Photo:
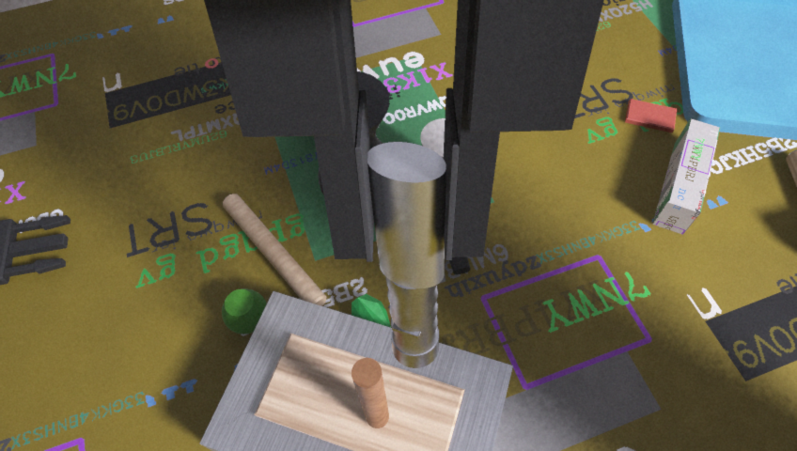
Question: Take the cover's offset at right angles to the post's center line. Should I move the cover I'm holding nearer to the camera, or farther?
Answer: I should move it nearer.
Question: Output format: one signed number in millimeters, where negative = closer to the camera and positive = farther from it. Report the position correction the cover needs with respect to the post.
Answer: -5
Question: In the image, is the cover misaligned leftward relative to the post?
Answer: No
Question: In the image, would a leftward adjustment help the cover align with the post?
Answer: Yes
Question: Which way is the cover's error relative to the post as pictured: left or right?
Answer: Right
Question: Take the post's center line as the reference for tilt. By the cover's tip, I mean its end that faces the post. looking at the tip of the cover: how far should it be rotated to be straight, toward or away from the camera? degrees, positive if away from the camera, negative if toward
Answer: +10°
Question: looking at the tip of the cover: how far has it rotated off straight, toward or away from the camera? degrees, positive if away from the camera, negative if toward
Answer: -10°
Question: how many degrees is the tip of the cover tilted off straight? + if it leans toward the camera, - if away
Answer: +10°
